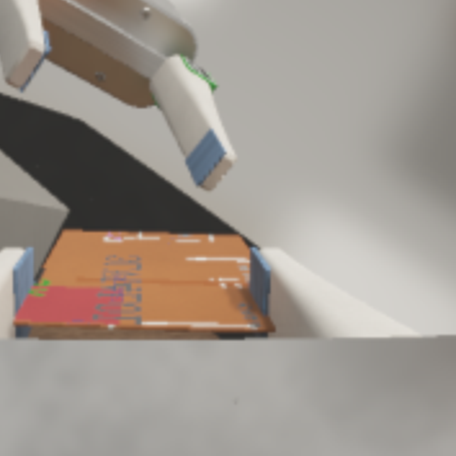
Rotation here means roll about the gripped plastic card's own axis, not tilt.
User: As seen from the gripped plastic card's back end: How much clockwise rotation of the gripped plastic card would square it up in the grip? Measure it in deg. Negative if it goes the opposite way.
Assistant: -2
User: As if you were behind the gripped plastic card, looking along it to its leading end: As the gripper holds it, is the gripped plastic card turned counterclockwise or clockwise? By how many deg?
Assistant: clockwise, 2 deg
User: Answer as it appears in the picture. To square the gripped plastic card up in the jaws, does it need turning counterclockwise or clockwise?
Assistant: counterclockwise
